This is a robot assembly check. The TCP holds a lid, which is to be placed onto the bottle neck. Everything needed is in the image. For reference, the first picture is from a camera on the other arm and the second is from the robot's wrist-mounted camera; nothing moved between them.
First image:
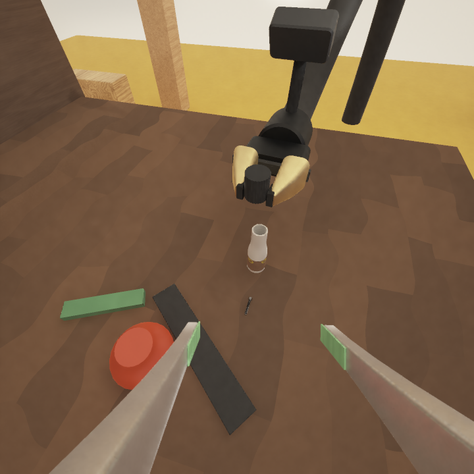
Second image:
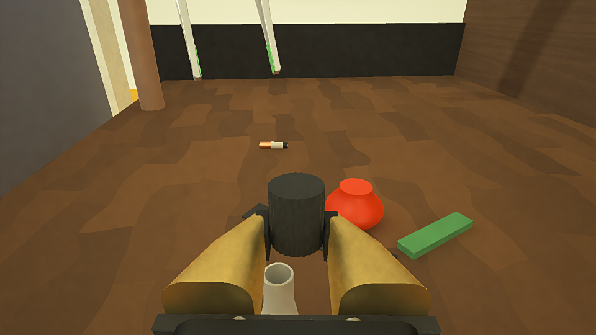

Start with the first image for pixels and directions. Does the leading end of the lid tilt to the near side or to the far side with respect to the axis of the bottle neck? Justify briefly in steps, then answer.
If it were straight, the lid would be seen about 49° from end-on
It's seen about 46° from end-on
Its back end leans 49 - 46 = 3° to the near side, so its leading end points to the far side
Answer: Far side
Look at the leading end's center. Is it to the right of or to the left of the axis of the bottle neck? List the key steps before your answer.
Leading end at (256, 195), bottle neck at (259, 229)
Gap along the axis ≈ 34.9 mm
Pushed straight on, it lands at (254, 219)
Its miss has a component of 6.3 px left
Scale that way ≈ 0.92 px/mm
Offset = 6.3 / 0.92 = 6.8 mm
Answer: Left
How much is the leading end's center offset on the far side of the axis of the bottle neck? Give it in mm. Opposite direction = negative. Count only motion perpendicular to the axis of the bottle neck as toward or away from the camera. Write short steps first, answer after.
The first image: leading end at (256, 195), bottle neck at (259, 229)
The second image: leading end at (296, 239), bottle neck at (277, 273)
Let g be the gap along the axis, d the offset away from the first image's camera, and s the offset to the right in the first image
s ≈ -6.8 mm
In the first image it looks 34.2 mm out along the axis: 0.65 g + 0.76 d + 0.02 s = 34.2
In the second image it looks 14.2 mm out along the axis: 0.69 g - 0.71 d - 0.12 s = 14.2
Solving: g = 35.0 mm, d = 15.2 mm
Answer: 15.2
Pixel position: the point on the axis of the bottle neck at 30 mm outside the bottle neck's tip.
(261, 209)
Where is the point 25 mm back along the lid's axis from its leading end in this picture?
(257, 175)
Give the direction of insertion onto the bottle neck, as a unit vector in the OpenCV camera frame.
[0.01, 0.63, 0.78]
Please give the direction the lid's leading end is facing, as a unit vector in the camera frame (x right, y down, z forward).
[0.02, 0.59, 0.81]
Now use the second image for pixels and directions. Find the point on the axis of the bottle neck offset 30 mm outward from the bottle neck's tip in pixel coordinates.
(276, 230)
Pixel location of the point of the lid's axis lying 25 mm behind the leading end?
(296, 191)
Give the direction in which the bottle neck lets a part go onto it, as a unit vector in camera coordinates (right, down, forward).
[0.00, 0.88, 0.47]
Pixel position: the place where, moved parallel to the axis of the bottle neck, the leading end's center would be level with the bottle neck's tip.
(296, 293)
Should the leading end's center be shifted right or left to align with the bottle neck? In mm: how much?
Left, 9.8 mm
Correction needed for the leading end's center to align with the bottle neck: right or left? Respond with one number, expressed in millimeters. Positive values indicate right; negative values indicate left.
-9.8
